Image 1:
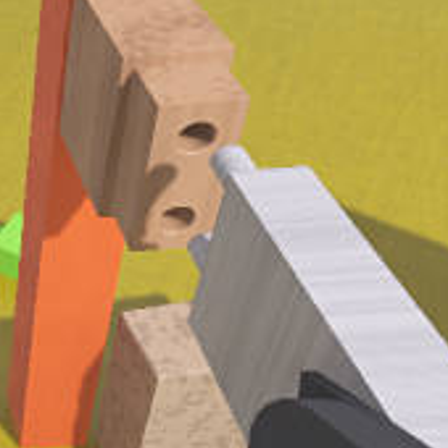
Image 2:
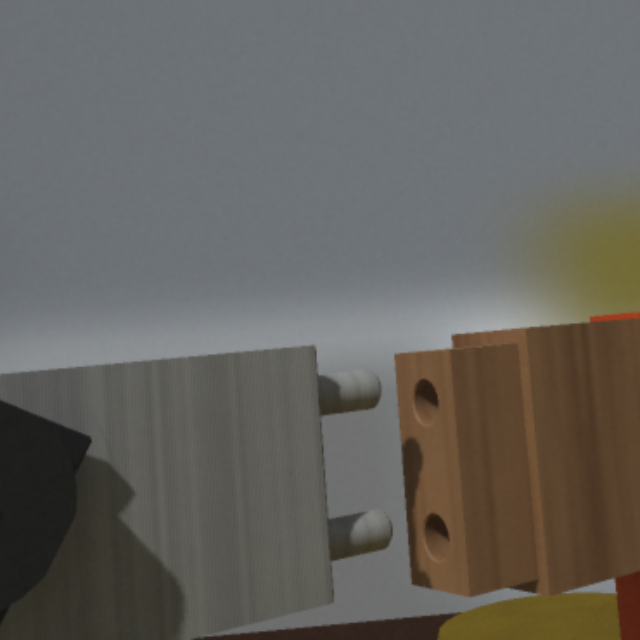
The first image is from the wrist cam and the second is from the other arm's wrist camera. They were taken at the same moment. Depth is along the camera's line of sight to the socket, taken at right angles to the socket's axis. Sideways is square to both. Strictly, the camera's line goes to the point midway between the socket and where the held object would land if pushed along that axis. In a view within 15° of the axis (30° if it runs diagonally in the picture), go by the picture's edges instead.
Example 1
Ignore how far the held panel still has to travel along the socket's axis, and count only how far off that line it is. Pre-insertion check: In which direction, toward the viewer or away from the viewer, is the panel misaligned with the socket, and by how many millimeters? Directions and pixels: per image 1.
Toward the viewer, 2 mm
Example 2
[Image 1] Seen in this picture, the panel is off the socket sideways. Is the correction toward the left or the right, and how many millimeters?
Toward the left, 2 mm
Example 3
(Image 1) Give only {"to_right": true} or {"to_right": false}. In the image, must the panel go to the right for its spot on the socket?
{"to_right": false}
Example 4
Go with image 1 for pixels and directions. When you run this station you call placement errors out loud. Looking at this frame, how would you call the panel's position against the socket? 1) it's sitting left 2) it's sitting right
2
